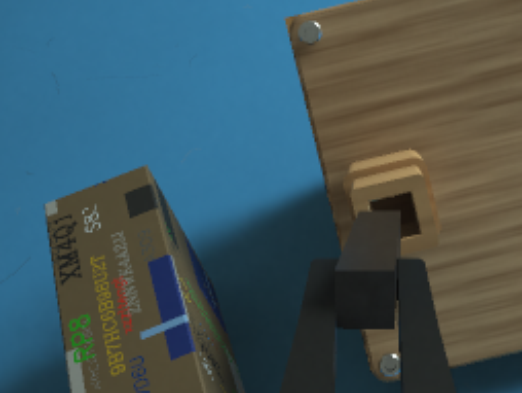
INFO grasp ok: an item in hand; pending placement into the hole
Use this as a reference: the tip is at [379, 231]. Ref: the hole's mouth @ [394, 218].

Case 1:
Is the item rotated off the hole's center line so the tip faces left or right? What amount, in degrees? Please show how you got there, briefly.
Tip at [379, 231]
50 mm back along its center line: [365, 295]
If it were straight, that would be at [385, 290]
The difference has a component of 19.6 px left
At about 6.91 px/mm, that's 19.6 / 6.91 = 2.8 mm
Its tail end leans asin(2.8 / 50) = 3° that way, so its tip points right
Answer: right, 3 degrees

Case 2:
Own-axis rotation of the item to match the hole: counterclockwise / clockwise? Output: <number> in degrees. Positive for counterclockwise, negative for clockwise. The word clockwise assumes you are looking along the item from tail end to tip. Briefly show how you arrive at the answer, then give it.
Across its tip, its midline runs from [358, 231] to [400, 231]
Matched to the hole, that would run from [359, 236] to [400, 226]
So it's rolled about 13° clockwise
Answer: 13

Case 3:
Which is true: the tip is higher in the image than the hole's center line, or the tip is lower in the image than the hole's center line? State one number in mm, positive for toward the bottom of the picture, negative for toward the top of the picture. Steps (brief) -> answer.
Tip at [379, 231], hole at [394, 218]
Gap along the axis ≈ 17.5 mm
Pushed straight in, it lands at [378, 217]
Its miss has a component of 0.4 px toward the top of the picture
Scale that way ≈ 4.48 px/mm
Offset = 0.4 / 4.48 = 0.1 mm
Answer: -0.1

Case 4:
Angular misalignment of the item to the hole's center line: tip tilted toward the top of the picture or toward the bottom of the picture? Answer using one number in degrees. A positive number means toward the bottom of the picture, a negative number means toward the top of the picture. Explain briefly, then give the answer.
Tip at [379, 231]
50 mm back along its center line: [365, 295]
If it were straight, that would be at [385, 290]
The difference has a component of 4.3 px toward the bottom of the picture
At about 6.8 px/mm, that's 4.3 / 6.8 = 0.6 mm
Its tail end leans asin(0.6 / 50) = 1° that way, so its tip points toward the top of the picture
Answer: -1

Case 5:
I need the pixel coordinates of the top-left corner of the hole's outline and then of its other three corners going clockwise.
[368, 202], [411, 192], [420, 234], [378, 244]

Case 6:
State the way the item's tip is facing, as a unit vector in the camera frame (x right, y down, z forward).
[0.06, -0.09, 0.99]

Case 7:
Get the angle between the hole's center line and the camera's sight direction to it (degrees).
9 degrees
